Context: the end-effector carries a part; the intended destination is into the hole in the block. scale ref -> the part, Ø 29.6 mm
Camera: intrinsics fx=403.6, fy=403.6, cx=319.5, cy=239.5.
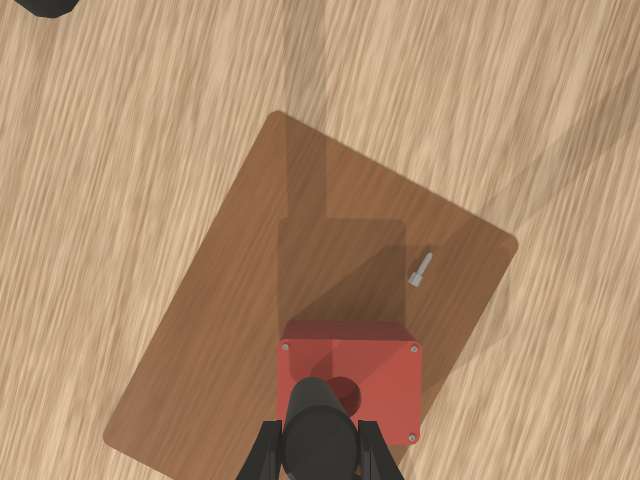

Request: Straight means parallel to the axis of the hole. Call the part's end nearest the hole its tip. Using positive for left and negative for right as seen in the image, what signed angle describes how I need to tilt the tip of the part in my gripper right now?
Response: -3°

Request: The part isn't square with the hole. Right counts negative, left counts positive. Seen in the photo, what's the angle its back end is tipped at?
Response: -3°

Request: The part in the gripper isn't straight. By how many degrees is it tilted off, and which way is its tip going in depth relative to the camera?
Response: 16°, tip away from the camera

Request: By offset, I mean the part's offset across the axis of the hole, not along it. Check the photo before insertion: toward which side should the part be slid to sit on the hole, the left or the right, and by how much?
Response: The right, 19.1 mm

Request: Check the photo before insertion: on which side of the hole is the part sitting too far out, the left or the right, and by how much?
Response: The left, 19.1 mm

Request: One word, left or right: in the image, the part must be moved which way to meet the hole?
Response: right

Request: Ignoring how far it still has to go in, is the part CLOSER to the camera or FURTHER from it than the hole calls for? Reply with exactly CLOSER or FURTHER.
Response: CLOSER
